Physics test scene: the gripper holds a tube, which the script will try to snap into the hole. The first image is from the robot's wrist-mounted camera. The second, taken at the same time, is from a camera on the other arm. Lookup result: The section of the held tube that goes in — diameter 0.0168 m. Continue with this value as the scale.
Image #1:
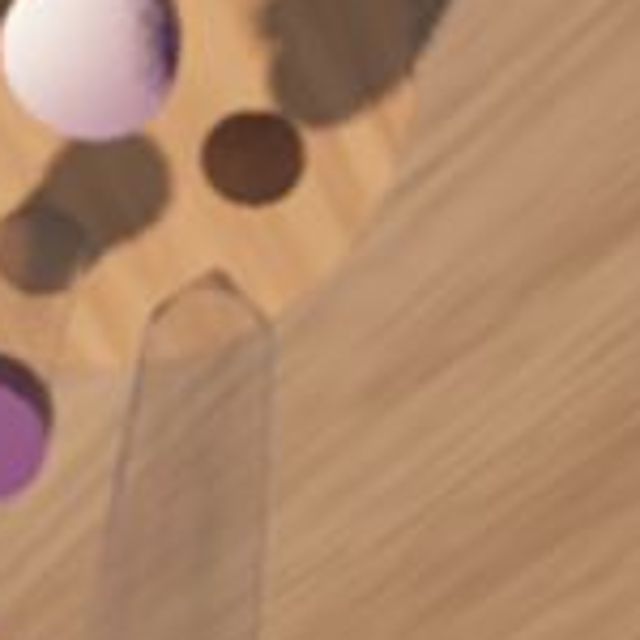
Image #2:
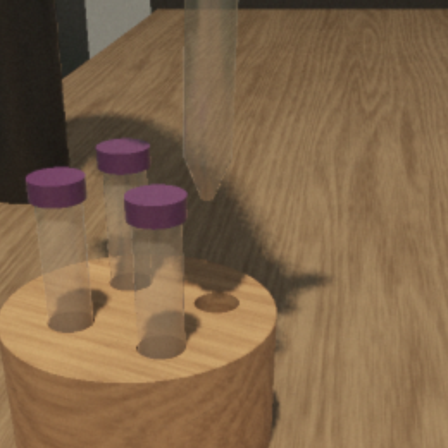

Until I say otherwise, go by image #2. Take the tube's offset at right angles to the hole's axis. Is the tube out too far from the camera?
No

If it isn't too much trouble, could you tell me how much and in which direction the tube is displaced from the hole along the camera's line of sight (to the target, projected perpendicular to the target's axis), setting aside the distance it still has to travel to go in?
2 mm toward the camera

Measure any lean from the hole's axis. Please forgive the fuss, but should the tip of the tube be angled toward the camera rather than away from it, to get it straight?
Yes

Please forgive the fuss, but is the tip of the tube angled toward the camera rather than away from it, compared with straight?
No

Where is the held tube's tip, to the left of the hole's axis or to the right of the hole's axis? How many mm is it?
4 mm left

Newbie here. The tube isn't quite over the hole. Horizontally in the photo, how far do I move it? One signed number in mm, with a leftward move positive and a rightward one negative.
-4 mm

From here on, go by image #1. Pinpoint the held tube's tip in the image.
(216,280)

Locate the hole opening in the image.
(253,159)

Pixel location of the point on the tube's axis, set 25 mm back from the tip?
(202,394)

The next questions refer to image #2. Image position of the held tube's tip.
(207,198)

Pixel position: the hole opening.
(216,302)

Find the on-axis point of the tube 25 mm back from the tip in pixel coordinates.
(208,129)

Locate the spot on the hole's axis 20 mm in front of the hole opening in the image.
(216,254)

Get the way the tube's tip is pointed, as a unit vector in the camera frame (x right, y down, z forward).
[0.01, 0.79, 0.62]

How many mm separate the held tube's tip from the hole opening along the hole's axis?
42 mm

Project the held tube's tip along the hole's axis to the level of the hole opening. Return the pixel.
(207,305)

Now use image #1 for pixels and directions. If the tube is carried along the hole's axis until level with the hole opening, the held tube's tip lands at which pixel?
(228,156)
